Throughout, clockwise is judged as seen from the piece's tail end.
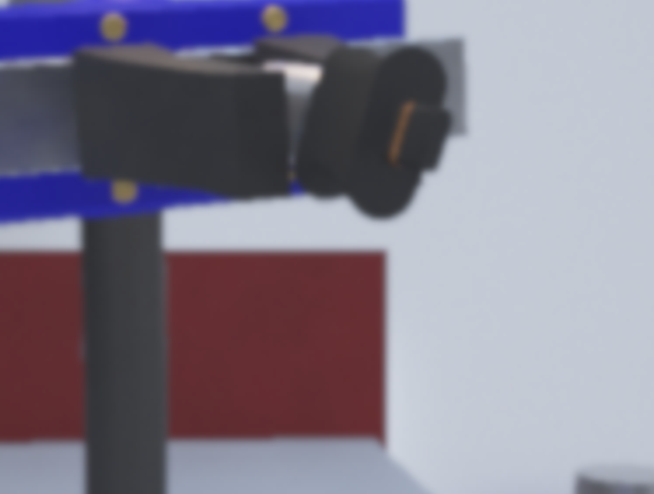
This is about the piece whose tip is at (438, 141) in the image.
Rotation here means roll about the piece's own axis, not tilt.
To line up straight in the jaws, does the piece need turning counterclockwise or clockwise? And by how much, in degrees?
20.0° clockwise
